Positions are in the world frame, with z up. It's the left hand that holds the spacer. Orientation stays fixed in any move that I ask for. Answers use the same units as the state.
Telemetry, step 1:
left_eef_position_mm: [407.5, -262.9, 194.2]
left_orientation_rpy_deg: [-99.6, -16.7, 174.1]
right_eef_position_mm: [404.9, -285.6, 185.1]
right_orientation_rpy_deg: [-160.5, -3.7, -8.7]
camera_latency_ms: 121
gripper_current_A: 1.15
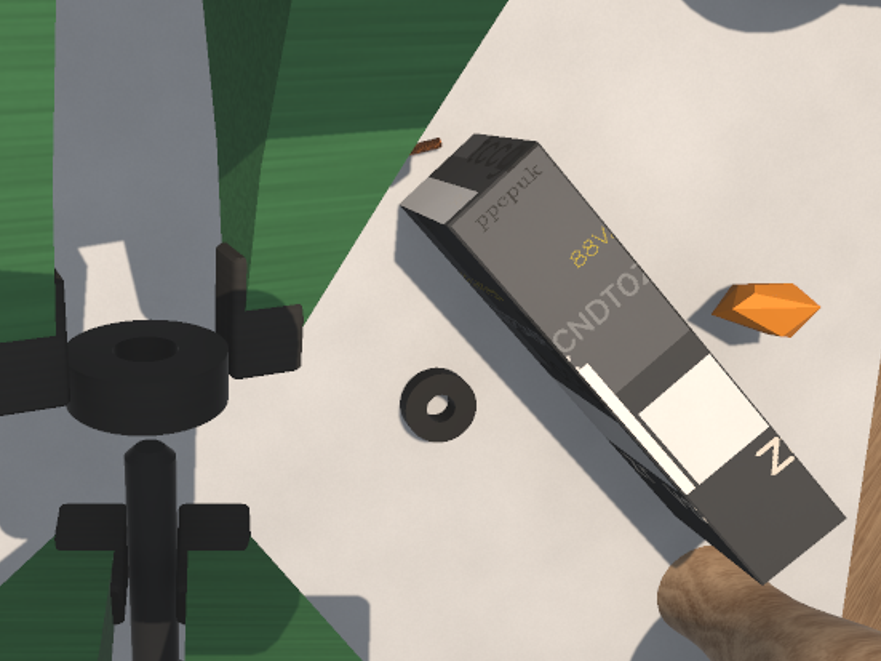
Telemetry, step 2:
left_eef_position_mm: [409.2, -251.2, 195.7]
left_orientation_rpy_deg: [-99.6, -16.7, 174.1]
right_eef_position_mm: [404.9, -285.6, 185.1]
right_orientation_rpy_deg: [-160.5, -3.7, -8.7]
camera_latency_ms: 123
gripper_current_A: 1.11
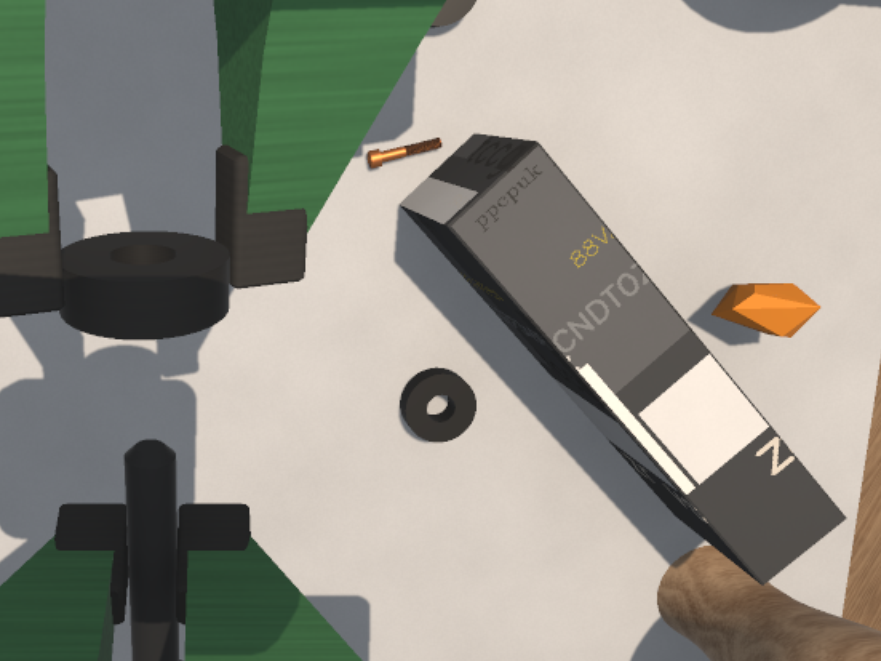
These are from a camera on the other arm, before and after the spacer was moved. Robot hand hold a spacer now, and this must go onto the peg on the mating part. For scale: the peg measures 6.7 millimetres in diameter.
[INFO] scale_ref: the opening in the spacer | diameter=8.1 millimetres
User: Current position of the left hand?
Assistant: [409.2, -251.2, 195.7]

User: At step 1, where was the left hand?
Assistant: [407.5, -262.9, 194.2]
